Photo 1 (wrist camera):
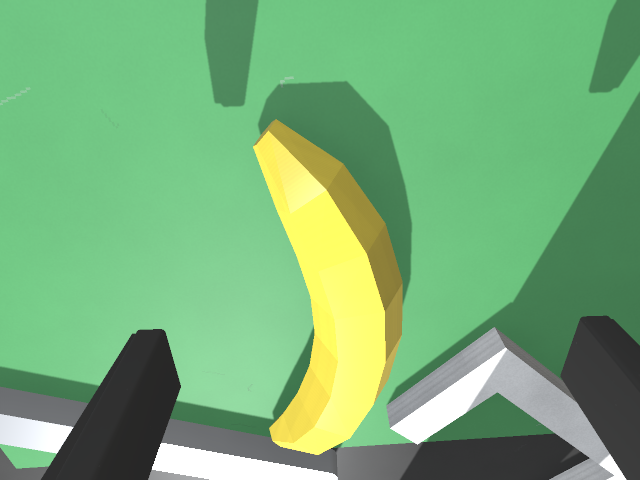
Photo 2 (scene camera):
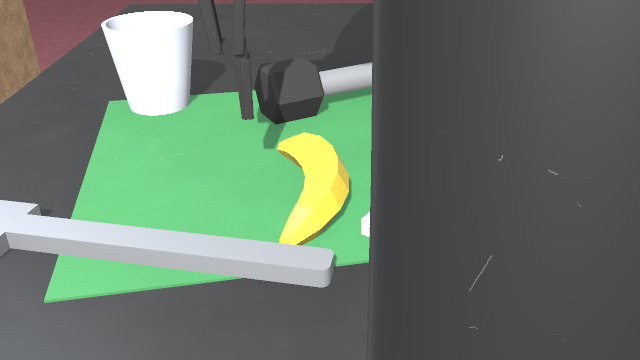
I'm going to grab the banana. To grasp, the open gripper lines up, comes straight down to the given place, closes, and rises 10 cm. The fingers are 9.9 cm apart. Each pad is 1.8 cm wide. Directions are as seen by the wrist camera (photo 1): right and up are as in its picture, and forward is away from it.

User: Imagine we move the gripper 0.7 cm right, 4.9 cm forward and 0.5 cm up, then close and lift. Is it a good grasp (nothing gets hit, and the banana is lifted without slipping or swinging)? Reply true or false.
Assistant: true

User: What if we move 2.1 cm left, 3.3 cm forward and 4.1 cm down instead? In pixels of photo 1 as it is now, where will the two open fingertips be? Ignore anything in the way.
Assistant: [144, 453] and [445, 446]
